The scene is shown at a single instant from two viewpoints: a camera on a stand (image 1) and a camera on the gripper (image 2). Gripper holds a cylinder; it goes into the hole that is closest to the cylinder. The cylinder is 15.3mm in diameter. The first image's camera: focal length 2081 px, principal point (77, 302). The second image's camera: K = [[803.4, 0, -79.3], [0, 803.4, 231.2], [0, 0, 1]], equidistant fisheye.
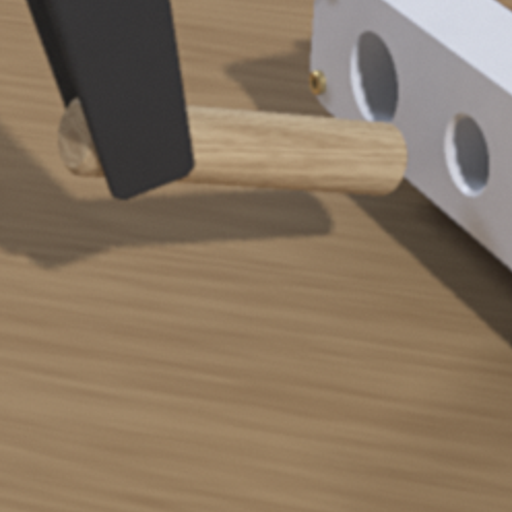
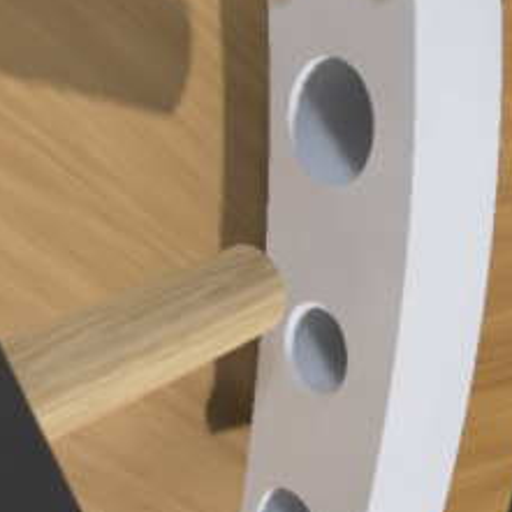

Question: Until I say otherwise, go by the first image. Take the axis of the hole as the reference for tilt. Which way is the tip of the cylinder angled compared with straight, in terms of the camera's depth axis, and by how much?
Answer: Away from the camera, 13°
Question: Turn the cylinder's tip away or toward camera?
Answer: toward
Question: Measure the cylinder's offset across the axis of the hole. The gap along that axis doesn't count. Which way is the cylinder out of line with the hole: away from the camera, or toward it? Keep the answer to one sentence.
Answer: It is out of line away from the camera.
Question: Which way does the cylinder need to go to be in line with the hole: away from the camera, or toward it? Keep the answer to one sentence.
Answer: It needs to go toward the camera.
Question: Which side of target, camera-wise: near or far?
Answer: Far.
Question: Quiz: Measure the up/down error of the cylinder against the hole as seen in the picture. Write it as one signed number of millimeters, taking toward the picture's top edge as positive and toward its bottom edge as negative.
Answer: +2 mm
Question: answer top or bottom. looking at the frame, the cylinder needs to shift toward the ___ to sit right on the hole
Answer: bottom
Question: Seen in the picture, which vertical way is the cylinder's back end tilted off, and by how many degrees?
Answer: Up, 12°
